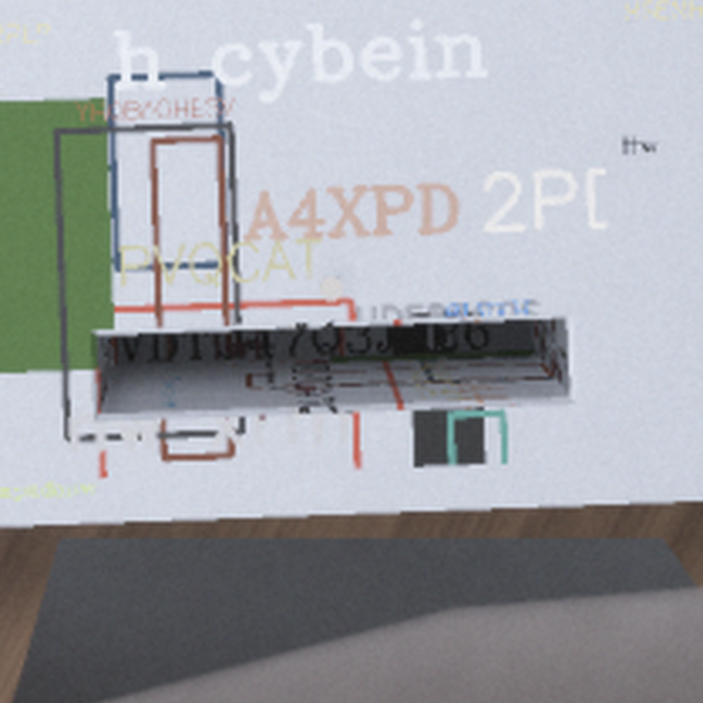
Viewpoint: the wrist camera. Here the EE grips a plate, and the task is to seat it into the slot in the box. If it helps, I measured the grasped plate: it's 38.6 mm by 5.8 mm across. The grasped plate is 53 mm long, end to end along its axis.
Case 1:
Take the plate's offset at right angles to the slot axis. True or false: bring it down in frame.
False
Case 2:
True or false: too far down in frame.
True
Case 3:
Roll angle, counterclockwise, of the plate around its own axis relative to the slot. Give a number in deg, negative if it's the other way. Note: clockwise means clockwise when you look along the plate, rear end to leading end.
-2
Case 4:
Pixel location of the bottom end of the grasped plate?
(360, 582)
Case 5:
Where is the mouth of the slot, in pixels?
(334, 367)
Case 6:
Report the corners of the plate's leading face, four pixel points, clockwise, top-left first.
(60, 537), (661, 537), (661, 628), (60, 627)
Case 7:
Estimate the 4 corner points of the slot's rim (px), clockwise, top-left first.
(96, 336), (568, 319), (571, 398), (99, 415)
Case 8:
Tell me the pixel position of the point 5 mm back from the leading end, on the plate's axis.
(365, 607)
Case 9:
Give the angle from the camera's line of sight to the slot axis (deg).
12
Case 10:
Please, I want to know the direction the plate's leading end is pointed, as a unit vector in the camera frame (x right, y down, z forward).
[0.00, 0.00, 1.00]
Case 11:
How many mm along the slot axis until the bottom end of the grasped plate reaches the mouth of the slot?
Unclear when looking along the axis: about 33 to 52 mm. A side view would help.
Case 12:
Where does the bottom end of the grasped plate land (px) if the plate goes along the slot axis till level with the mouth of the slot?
(330, 434)
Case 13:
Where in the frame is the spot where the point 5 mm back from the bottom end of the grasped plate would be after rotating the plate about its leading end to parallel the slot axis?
(366, 607)
